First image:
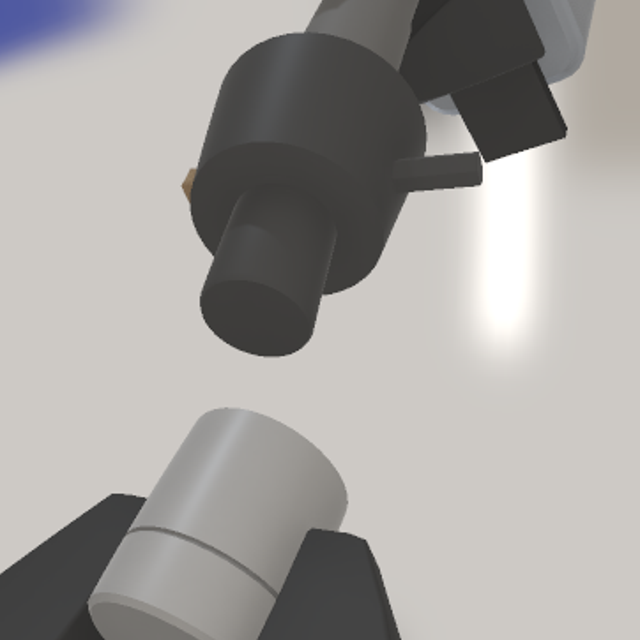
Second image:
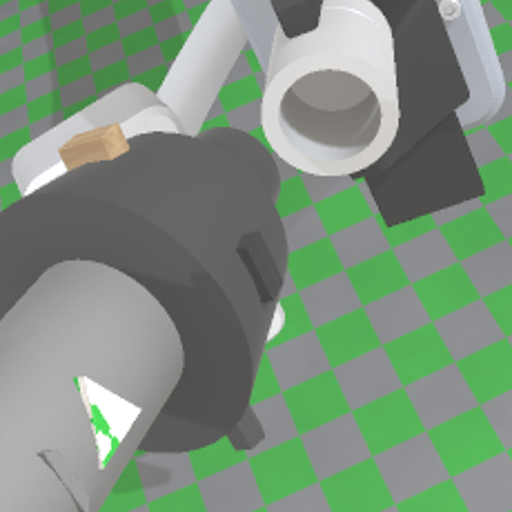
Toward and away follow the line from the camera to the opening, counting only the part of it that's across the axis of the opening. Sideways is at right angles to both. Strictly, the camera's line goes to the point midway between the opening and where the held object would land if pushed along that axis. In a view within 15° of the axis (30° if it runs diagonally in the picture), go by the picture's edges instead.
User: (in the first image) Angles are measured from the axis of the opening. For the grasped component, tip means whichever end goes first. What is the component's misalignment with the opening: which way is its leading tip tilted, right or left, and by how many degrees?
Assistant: Right, 15.7 degrees
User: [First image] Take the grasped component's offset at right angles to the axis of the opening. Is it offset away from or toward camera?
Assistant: Toward
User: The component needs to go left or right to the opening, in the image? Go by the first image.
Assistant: Right
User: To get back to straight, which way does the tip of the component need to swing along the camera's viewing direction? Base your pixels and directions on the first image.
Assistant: Toward the camera
